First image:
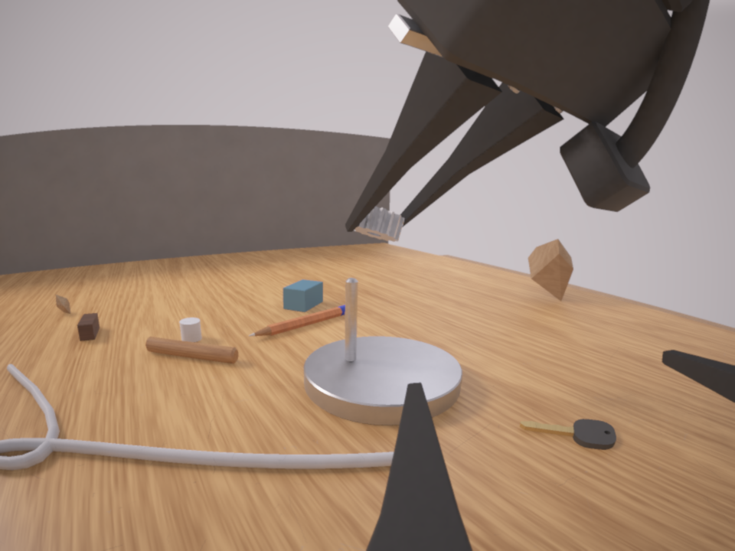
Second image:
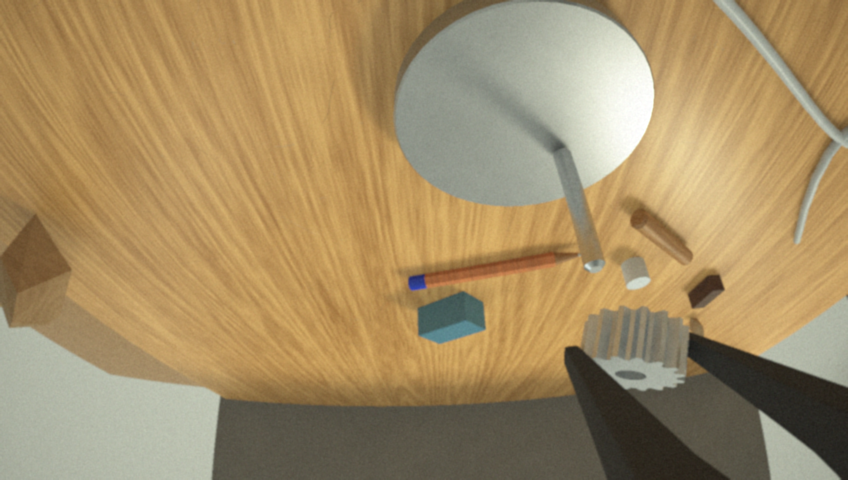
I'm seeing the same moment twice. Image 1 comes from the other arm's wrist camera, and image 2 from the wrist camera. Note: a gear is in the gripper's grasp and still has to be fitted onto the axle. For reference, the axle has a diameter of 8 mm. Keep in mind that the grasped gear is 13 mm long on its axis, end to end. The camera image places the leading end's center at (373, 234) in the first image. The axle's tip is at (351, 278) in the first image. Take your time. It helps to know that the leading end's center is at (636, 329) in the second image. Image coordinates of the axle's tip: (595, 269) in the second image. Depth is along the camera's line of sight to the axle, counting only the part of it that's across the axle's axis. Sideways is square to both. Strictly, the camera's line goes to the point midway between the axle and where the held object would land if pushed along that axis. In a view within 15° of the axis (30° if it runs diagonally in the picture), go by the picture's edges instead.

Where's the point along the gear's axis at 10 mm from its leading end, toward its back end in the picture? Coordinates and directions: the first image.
(378, 217)

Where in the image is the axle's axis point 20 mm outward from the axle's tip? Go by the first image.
(352, 247)

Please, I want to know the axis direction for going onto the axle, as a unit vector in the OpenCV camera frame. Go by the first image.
[-0.03, 0.98, 0.21]

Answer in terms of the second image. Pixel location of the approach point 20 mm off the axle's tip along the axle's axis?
(608, 323)

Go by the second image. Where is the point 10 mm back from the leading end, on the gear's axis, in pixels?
(632, 364)

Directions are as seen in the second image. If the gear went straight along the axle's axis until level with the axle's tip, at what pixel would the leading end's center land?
(611, 235)

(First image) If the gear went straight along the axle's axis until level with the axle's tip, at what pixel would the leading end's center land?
(372, 285)

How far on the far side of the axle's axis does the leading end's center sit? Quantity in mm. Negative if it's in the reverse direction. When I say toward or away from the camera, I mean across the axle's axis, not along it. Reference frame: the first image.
-16.6

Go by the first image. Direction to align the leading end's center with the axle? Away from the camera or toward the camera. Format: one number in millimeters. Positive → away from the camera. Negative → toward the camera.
16.6

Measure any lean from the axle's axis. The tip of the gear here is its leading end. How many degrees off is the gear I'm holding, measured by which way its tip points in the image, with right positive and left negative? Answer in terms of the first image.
-15°

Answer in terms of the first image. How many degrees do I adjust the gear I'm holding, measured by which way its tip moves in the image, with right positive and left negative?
15°

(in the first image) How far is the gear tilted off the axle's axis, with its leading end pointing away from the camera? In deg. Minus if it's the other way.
-14

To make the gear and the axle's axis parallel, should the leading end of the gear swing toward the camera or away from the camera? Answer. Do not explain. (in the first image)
Away

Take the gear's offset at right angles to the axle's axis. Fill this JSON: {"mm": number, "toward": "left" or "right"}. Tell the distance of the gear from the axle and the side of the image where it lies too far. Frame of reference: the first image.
{"mm": 12.4, "toward": "right"}

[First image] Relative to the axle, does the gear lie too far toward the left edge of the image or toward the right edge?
It lies too far toward the right edge.
